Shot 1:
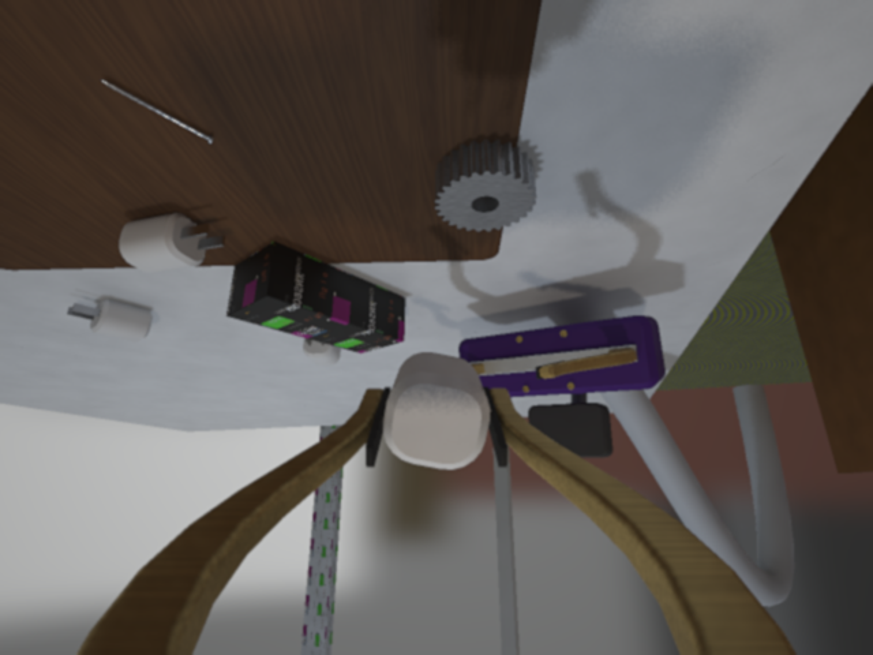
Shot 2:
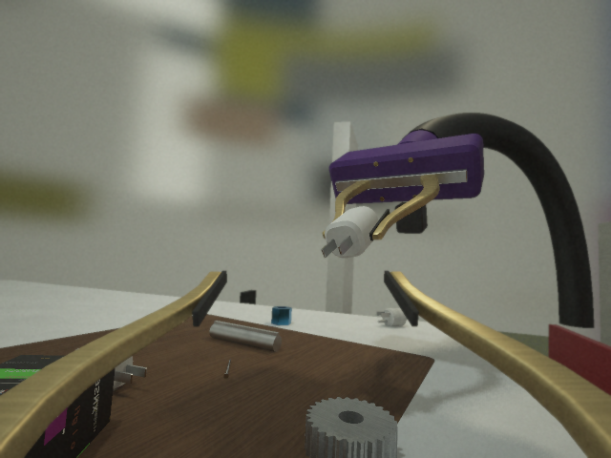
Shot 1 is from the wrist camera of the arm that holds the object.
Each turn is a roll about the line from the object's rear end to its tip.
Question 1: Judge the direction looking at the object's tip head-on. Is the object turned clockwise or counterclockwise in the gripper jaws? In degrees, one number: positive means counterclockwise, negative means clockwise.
11
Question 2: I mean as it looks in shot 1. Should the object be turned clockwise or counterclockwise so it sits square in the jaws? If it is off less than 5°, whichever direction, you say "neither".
Counterclockwise
